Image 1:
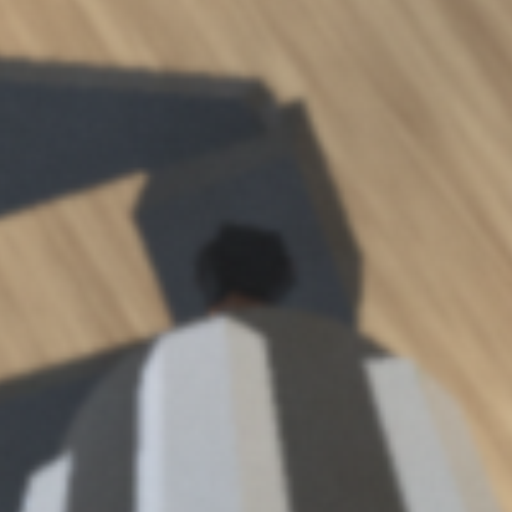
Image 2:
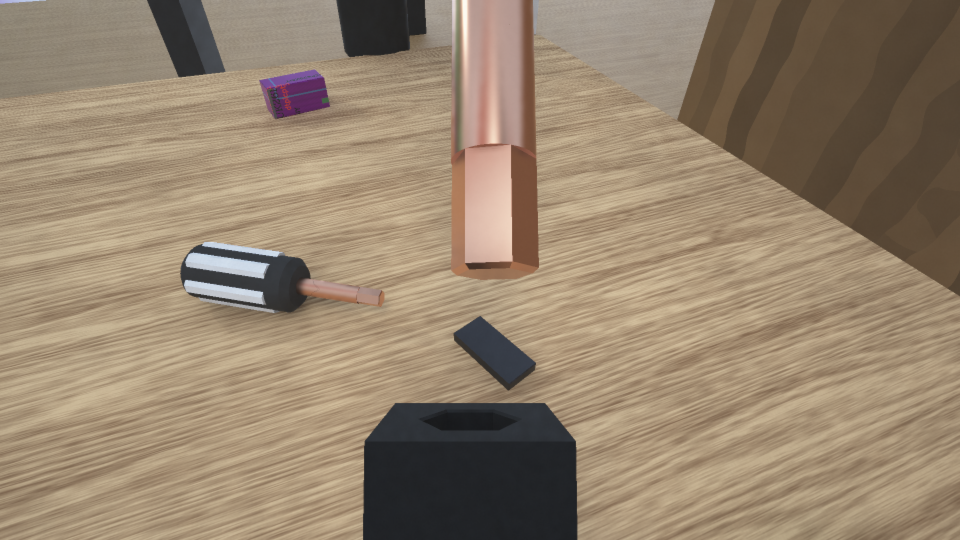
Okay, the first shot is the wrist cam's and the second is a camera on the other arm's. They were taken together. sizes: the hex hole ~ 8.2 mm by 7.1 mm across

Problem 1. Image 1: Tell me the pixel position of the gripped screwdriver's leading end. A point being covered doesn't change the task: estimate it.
(242, 343)

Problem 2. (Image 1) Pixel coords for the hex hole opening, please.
(245, 273)

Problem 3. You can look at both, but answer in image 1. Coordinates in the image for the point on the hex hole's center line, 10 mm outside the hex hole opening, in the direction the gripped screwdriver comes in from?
(237, 307)

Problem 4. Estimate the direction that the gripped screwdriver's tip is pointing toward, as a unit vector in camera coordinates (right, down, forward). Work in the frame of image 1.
[-0.03, 0.01, 1.00]

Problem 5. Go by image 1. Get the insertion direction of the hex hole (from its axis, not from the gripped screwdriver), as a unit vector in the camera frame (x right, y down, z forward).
[0.05, -0.02, 1.00]

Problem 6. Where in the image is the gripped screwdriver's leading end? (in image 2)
(494, 274)

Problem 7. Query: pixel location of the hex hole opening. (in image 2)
(470, 418)

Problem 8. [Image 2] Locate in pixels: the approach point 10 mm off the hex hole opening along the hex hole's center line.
(470, 299)

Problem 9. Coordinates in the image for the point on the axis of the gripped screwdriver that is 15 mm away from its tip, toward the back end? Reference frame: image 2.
(493, 109)

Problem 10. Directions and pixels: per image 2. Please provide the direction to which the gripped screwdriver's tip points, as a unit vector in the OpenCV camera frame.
[0.00, 0.99, -0.15]

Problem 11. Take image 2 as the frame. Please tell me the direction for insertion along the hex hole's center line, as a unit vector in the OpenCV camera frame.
[0.00, 1.00, -0.07]

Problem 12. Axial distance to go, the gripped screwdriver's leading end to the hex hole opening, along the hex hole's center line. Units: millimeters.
12.1 mm

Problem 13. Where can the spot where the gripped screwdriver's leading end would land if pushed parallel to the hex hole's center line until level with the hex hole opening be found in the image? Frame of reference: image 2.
(494, 419)

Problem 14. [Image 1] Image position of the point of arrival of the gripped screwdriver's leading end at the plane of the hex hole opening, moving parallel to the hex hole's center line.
(250, 299)

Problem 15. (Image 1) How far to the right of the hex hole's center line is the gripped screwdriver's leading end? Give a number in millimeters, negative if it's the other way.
0.4

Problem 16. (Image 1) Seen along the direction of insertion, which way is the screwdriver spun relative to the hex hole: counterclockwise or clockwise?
It's spun clockwise.

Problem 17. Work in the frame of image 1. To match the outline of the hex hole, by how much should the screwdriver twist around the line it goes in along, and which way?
Anticlockwise, 11.1°.

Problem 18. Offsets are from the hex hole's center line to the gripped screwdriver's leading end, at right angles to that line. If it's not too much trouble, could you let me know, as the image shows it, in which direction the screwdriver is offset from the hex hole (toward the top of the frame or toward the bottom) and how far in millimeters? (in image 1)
Toward the bottom of the frame, 2.0 mm

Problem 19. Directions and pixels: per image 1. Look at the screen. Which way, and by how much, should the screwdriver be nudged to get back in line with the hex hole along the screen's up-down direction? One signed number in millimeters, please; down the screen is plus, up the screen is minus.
-2.0 mm

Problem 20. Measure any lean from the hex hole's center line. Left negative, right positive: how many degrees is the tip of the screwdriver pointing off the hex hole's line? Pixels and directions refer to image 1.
-4.7°

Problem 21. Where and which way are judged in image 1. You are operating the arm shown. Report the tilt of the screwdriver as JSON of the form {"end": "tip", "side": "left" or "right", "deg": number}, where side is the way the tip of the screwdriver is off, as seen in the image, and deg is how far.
{"end": "tip", "side": "left", "deg": 4.7}

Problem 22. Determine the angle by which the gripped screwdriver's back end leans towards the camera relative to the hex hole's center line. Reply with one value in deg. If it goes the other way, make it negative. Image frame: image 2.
-5.0

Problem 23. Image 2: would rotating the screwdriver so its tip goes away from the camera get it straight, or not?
yes
